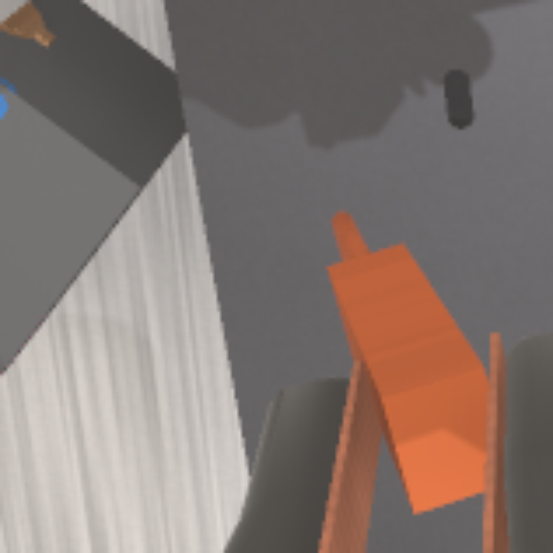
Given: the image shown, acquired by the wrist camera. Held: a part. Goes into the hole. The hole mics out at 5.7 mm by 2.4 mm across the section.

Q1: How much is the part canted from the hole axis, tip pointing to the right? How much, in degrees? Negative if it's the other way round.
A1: -14
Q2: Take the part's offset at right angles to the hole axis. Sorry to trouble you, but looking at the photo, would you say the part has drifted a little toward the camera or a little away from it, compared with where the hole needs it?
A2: away
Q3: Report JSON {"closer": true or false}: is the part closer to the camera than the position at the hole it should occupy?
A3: {"closer": false}
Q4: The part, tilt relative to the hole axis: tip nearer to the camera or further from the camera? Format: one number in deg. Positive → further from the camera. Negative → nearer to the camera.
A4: 4
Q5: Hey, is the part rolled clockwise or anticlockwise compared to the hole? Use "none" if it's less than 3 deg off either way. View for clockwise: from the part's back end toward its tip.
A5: anticlockwise
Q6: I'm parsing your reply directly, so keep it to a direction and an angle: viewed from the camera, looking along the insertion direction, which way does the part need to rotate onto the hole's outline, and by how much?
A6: clockwise 7°
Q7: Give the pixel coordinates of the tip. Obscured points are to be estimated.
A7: (345,237)
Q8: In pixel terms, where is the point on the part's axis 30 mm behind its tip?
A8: (418,381)
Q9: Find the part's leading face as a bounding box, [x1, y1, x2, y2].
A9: [332, 212, 359, 261]
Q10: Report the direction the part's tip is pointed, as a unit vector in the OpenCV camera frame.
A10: [-0.24, -0.39, 0.89]
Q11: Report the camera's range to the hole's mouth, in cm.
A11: 18.2 cm
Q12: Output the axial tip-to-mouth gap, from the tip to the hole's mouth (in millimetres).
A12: 21 mm
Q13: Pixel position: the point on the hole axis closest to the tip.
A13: (450,177)
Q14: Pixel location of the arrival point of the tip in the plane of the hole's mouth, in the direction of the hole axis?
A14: (364,153)
